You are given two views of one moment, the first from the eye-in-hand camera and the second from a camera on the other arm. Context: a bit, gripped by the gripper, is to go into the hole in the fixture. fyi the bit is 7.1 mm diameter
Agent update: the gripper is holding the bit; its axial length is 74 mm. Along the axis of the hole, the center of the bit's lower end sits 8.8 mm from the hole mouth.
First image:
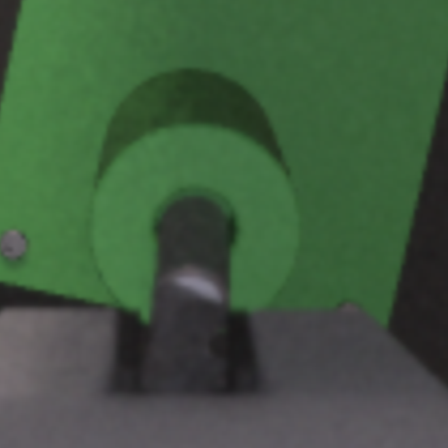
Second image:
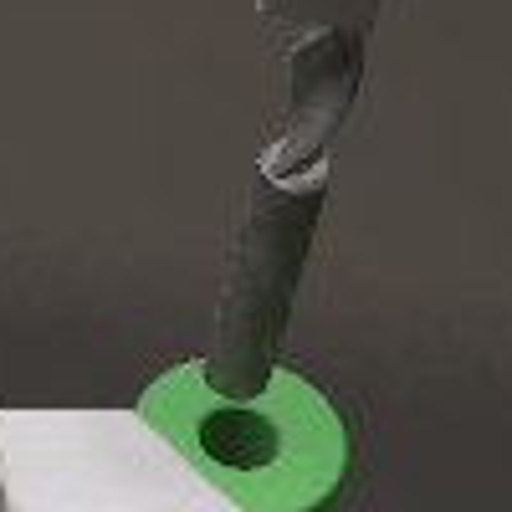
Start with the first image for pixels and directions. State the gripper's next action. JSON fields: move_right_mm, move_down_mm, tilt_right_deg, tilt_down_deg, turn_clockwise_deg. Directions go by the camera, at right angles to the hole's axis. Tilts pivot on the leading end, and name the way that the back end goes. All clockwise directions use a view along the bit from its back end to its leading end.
{"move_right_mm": 0.2, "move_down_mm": 1.8, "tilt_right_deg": 1, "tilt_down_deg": -3, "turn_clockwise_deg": 0}
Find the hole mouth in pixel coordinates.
(195, 230)
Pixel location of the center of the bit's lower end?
(194, 227)
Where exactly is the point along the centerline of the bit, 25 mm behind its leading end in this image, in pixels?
(191, 285)
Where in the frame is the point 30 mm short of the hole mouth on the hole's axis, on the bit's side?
(199, 285)
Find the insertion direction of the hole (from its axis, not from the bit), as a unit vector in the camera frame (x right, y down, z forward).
[0.00, -0.13, 0.99]
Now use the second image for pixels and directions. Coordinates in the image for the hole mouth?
(239, 435)
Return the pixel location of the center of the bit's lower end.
(234, 378)
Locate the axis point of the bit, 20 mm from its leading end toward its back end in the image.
(270, 252)
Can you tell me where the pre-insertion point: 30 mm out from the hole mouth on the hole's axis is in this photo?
(283, 241)
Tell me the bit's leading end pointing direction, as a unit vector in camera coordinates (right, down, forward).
[-0.08, 0.67, 0.73]
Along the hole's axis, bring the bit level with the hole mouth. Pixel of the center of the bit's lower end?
(222, 433)
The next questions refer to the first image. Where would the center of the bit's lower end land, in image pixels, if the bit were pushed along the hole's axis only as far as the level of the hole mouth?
(193, 213)
